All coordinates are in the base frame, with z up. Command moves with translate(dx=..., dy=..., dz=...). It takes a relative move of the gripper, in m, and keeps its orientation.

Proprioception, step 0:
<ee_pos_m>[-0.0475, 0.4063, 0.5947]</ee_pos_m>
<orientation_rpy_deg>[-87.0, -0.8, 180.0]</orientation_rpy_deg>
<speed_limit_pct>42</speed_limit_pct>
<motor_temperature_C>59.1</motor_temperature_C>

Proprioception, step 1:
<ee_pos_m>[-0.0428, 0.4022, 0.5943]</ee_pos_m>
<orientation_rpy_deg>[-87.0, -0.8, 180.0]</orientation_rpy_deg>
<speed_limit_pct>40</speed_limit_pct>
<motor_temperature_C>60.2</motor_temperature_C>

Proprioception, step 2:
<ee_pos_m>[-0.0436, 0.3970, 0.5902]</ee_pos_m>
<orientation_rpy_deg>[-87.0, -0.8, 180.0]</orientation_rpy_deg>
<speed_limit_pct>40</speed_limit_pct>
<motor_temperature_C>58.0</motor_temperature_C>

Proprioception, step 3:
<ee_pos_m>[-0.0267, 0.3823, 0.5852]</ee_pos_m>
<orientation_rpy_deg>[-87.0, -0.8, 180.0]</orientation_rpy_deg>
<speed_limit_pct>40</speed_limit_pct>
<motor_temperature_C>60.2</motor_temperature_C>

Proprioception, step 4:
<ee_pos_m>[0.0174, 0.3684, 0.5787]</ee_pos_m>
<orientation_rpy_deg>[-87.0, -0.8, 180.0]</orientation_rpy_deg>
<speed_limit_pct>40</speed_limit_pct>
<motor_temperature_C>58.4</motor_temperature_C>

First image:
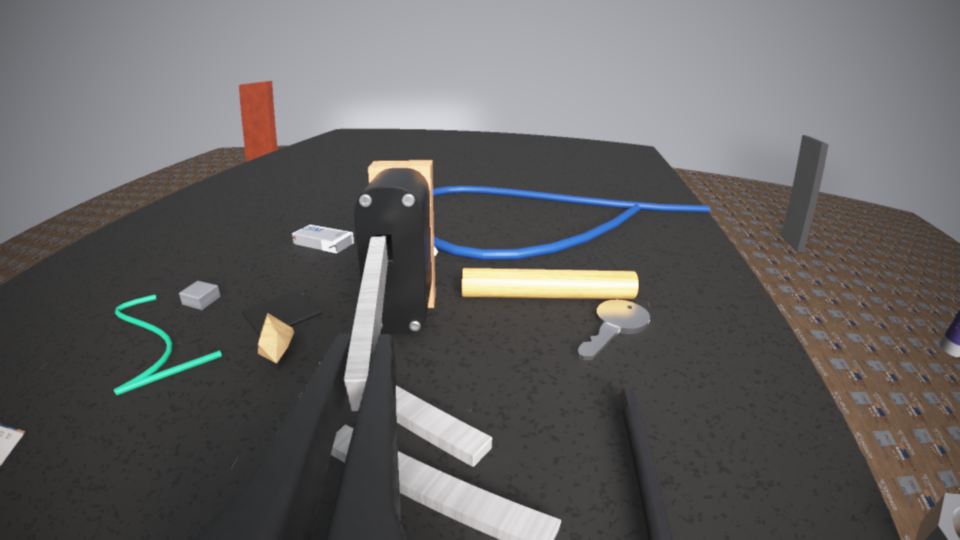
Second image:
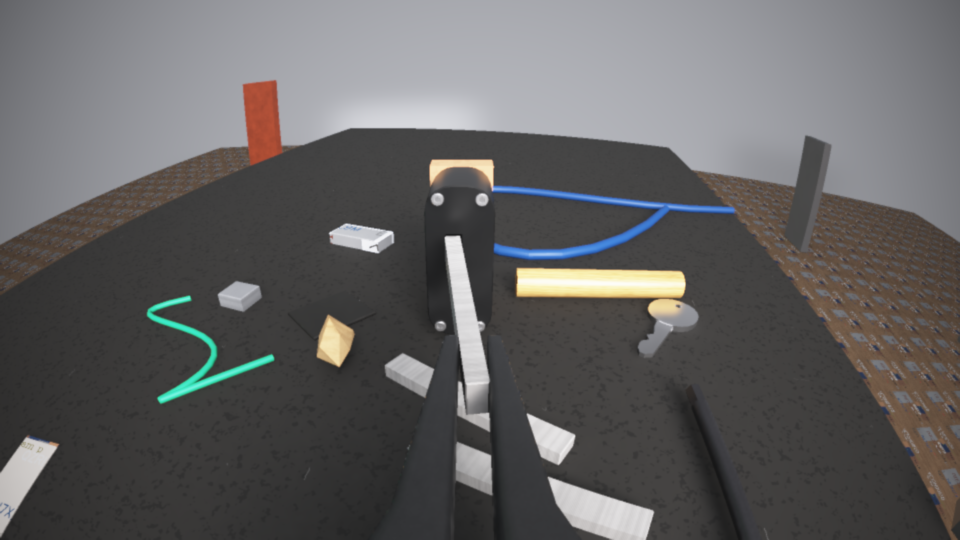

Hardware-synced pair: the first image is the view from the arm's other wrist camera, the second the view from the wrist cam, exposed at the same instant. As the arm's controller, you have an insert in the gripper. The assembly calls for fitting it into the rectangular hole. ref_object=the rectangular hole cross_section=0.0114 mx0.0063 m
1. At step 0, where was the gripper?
[-0.0475, 0.4063, 0.5947]
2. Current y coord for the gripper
0.3684
